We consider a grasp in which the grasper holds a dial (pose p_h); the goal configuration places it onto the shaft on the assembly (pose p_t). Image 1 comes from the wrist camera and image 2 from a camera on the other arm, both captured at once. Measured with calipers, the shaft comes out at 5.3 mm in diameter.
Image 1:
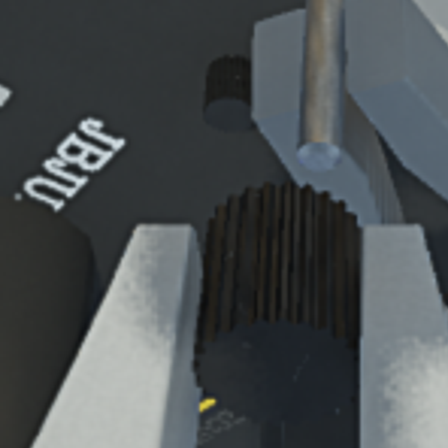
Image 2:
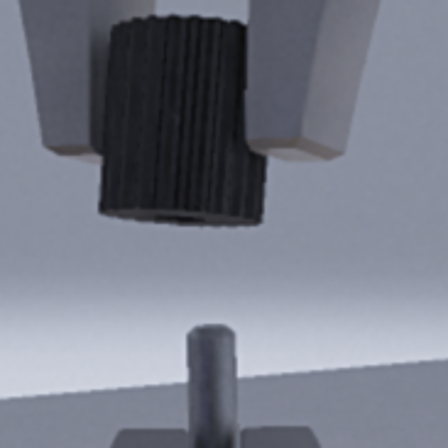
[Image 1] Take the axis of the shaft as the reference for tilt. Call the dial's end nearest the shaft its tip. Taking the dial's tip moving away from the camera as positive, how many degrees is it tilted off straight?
11°
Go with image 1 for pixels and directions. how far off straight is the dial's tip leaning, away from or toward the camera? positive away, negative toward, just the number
+11°
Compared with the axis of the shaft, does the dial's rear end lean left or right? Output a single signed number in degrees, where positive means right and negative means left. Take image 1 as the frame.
1
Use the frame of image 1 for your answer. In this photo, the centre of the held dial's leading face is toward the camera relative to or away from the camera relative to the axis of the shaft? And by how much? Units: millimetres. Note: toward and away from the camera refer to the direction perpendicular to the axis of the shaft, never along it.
0 mm
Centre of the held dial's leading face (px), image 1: (284, 238)
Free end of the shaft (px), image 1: (319, 161)
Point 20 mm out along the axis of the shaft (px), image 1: (313, 312)
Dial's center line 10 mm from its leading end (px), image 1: (281, 307)
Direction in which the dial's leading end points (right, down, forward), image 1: [-0.04, -0.70, 0.72]
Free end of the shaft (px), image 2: (210, 326)
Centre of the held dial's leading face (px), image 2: (180, 218)
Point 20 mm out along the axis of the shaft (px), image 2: (206, 130)
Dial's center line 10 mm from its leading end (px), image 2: (187, 121)
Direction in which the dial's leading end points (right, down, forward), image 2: [-0.07, 1.00, 0.06]
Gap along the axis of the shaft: 11 mm
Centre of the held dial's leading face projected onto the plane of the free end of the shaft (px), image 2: (183, 324)
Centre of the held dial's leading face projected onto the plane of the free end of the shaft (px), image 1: (288, 158)
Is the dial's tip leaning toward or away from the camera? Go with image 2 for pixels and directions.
It's leaning toward the camera.
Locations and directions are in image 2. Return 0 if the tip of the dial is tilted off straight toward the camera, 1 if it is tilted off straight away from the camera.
0
